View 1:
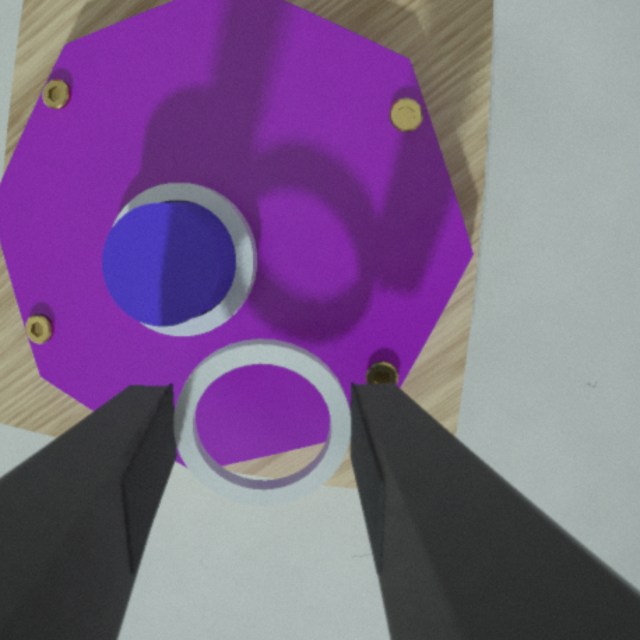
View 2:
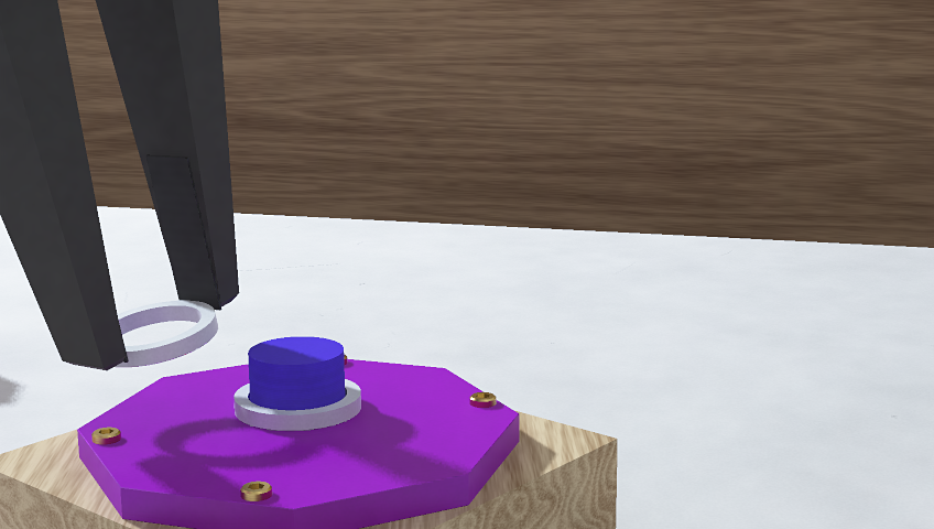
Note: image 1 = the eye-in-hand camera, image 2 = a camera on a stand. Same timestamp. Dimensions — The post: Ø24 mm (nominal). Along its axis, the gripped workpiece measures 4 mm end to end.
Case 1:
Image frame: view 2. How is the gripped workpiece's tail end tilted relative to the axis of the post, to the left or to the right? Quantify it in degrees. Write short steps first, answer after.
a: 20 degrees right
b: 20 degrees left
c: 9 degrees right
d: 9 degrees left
Leading end at (155, 340)
10 mm back along its center line: (146, 304)
If it were straight, that would be at (152, 302)
The difference has a component of 6.3 px to the left
At about 4.11 px/mm, that's 6.3 / 4.11 = 1.5 mm
Its tail end leans asin(1.5 / 10) = 9° that way, so its leading end points to the right
=> d

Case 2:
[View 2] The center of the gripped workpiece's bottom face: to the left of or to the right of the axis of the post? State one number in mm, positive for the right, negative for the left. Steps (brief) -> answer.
Leading end at (155, 340), post at (296, 350)
Gap along the axis ≈ 2.8 mm
Pushed straight on, it lands at (155, 351)
Its miss has a component of 140.1 px to the left
Scale that way ≈ 4.03 px/mm
Offset = 140.1 / 4.03 = 34.8 mm
=> -34.8

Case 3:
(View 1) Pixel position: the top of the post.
(158, 265)

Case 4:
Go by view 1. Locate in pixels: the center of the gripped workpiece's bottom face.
(262, 420)

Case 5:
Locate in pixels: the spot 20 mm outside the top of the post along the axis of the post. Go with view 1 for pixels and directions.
(118, 276)

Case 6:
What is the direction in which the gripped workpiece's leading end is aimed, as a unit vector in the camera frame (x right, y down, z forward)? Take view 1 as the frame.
[0.00, -0.01, 1.00]

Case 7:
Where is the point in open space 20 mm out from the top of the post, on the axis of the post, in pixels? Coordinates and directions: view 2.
(293, 273)

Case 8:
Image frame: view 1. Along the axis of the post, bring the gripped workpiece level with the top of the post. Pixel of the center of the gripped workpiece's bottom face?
(265, 416)

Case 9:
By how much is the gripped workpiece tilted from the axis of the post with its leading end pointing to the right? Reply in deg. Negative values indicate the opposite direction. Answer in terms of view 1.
-9
